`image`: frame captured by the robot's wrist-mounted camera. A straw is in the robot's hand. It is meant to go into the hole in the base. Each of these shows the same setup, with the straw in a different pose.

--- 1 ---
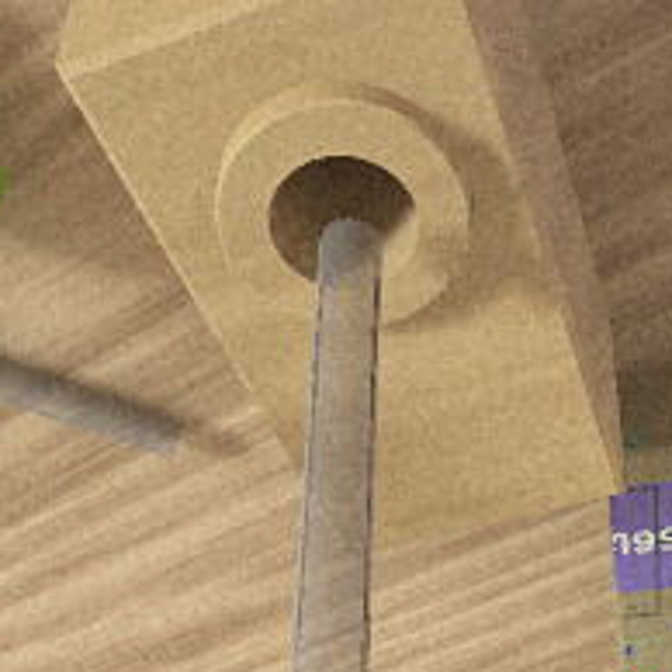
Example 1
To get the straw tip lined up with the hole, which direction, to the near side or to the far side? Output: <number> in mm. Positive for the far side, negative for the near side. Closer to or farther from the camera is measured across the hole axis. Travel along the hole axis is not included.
1.5

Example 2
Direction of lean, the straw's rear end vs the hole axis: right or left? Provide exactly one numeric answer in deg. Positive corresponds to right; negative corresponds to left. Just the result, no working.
0
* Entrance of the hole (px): (344, 226)

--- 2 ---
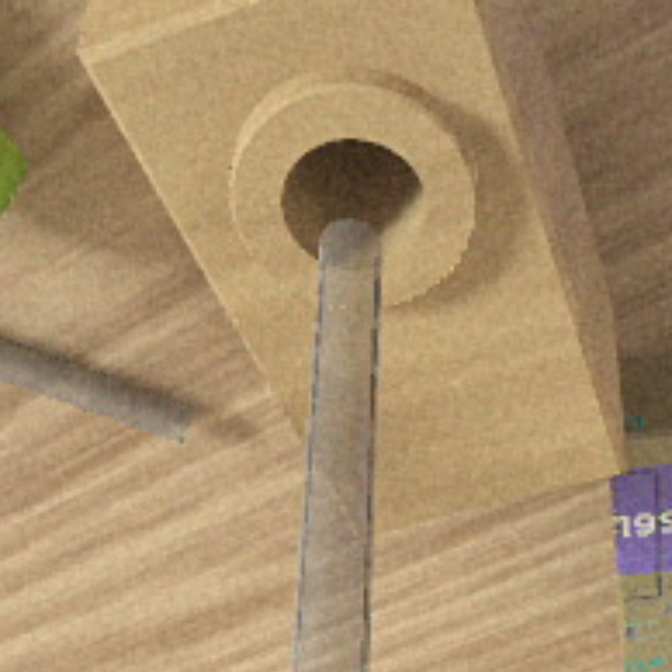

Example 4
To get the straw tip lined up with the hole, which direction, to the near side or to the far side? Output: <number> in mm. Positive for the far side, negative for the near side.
3.1

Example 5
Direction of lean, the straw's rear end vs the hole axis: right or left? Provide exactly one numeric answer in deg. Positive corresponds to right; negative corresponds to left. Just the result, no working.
0
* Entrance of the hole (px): (354, 207)

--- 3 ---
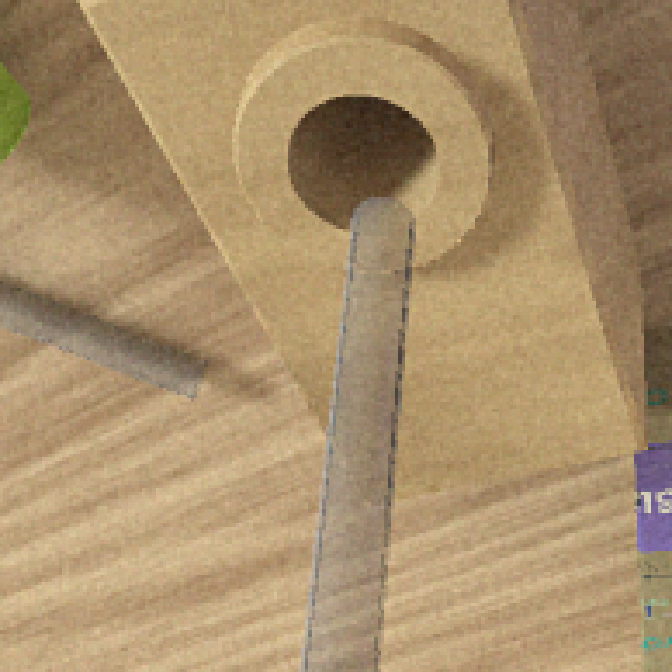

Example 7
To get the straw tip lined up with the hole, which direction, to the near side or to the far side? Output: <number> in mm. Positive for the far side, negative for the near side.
0.4

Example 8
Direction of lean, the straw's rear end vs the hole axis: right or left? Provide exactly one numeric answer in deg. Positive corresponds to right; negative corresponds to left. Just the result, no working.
0
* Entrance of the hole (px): (363, 167)

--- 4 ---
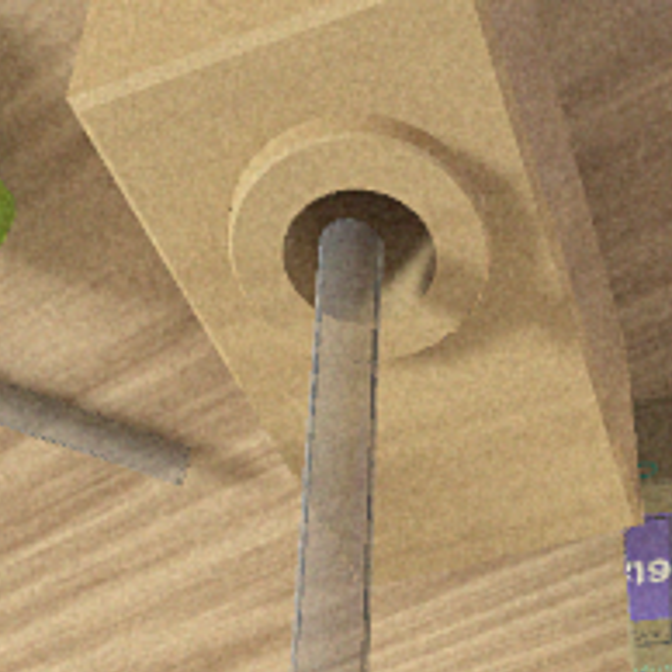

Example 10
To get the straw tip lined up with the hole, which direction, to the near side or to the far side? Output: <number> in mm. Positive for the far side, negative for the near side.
1.3

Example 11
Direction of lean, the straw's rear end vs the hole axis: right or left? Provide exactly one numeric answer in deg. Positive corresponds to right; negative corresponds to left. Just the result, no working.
0
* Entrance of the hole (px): (359, 259)

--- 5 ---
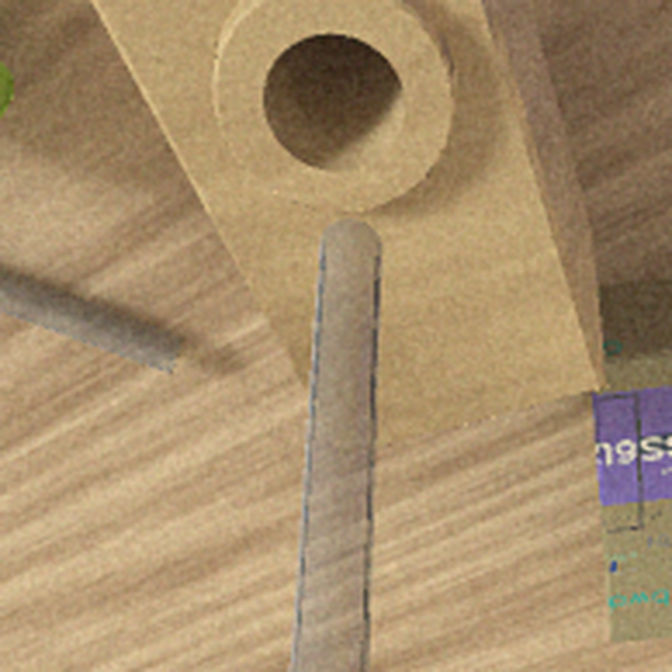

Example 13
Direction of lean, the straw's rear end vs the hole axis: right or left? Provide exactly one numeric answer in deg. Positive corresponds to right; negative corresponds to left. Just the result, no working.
0
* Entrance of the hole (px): (334, 105)

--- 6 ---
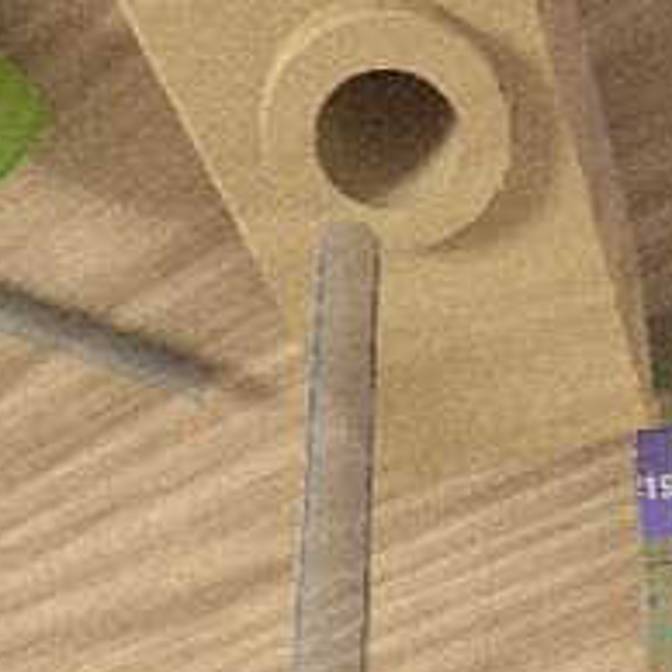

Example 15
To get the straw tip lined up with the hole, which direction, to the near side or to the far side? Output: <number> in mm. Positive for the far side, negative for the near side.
-1.9

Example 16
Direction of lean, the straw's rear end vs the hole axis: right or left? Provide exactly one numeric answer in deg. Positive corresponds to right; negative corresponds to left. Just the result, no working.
0
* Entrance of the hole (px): (387, 142)
